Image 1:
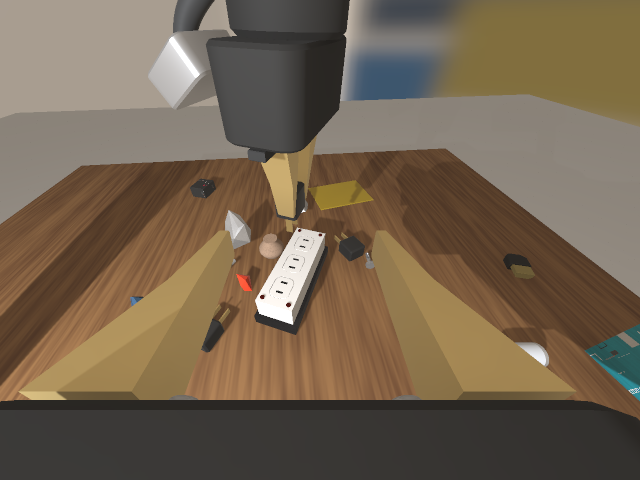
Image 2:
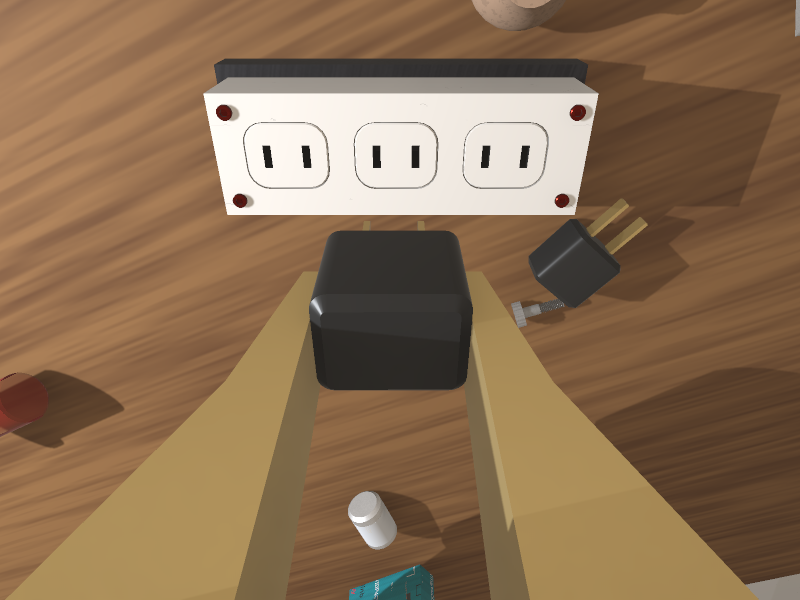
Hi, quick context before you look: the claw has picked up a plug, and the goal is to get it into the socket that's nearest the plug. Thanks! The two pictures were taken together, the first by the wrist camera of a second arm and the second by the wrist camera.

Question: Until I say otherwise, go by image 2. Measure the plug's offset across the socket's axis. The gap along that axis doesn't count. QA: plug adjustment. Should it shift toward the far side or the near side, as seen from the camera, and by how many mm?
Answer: Near side, 1.3 mm
